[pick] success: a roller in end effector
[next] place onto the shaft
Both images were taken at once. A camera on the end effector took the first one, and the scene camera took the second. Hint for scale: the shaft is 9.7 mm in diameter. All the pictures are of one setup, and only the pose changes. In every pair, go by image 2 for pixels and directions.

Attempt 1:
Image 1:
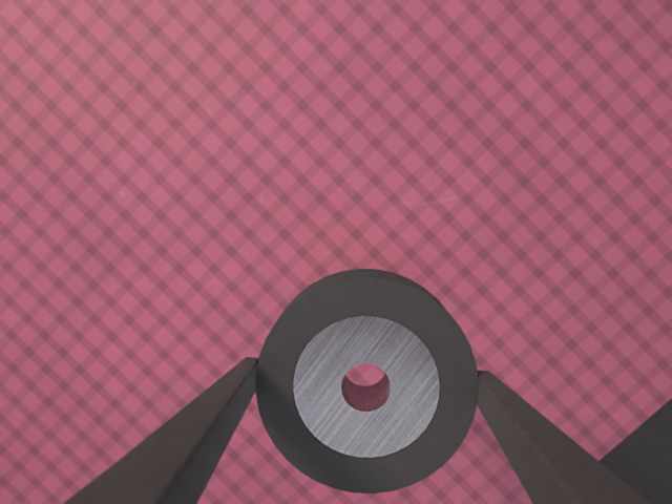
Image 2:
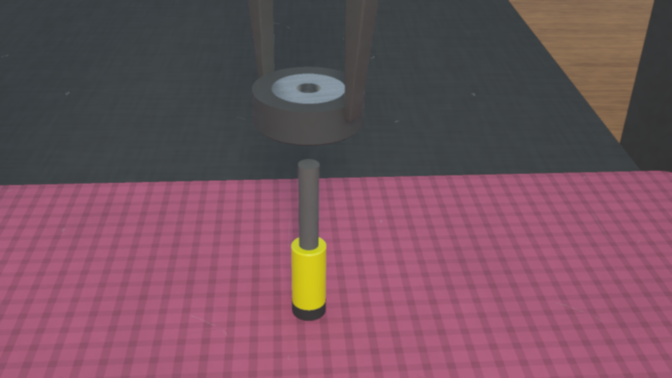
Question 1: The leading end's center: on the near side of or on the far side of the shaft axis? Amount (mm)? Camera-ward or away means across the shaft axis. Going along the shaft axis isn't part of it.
0 mm

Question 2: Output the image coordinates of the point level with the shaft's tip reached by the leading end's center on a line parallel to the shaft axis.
[308, 164]

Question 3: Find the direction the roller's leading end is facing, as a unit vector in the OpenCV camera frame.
[-0.02, 0.86, 0.52]

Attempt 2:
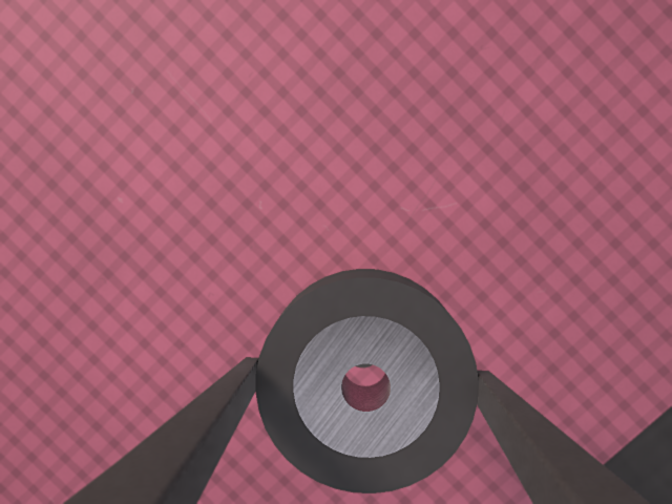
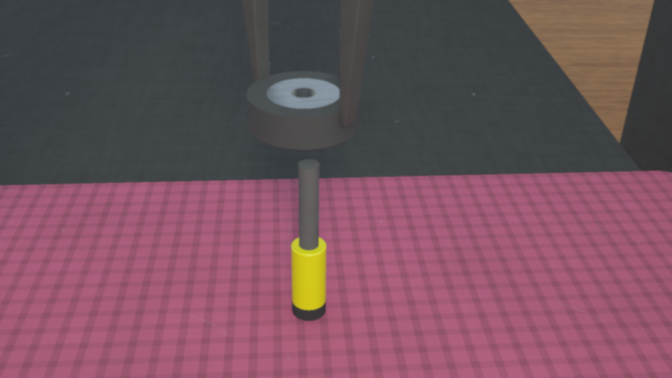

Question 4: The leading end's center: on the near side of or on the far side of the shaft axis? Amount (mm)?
2 mm to the near side

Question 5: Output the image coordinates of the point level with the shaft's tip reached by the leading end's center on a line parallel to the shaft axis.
[304, 166]

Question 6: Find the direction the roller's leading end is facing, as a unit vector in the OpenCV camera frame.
[-0.02, 0.86, 0.52]

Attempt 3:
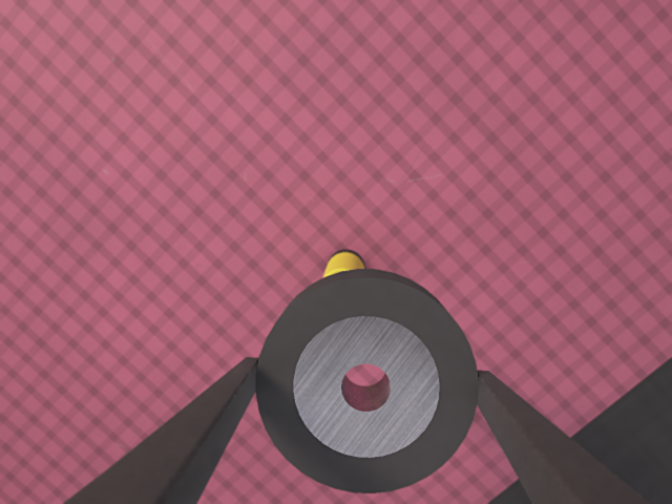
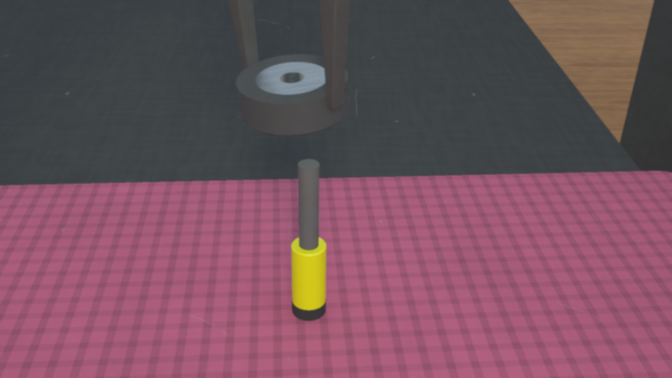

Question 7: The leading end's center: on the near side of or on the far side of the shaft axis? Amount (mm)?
6 mm to the far side

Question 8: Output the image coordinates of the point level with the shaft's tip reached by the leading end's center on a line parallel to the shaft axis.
[295, 157]

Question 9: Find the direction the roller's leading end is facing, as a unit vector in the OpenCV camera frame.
[0.05, 0.82, 0.56]

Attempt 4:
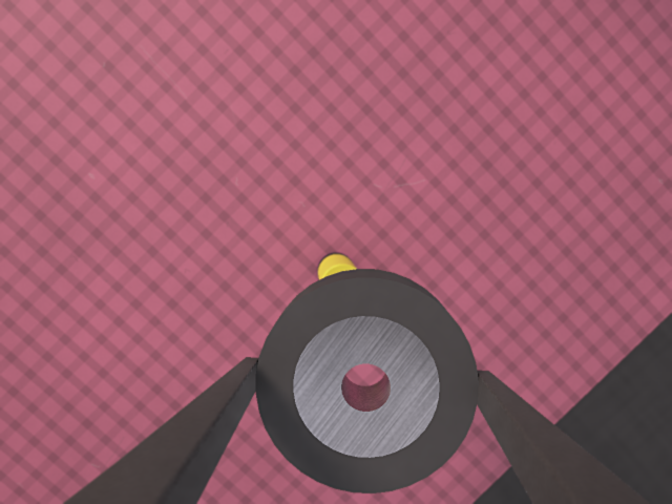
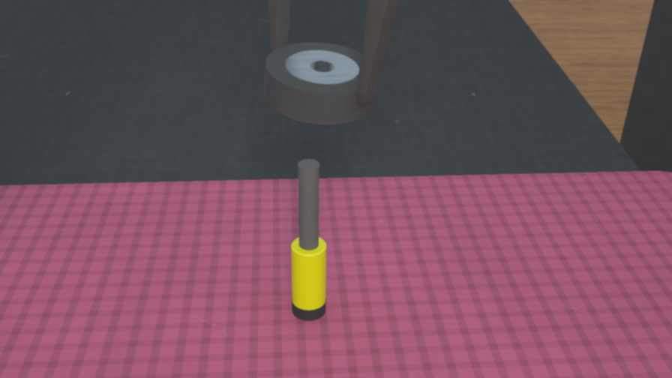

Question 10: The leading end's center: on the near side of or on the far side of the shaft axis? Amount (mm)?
5 mm to the far side

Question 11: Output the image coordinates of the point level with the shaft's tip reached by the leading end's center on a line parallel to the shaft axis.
[319, 158]

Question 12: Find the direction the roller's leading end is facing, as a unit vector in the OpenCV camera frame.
[-0.09, 0.81, 0.58]
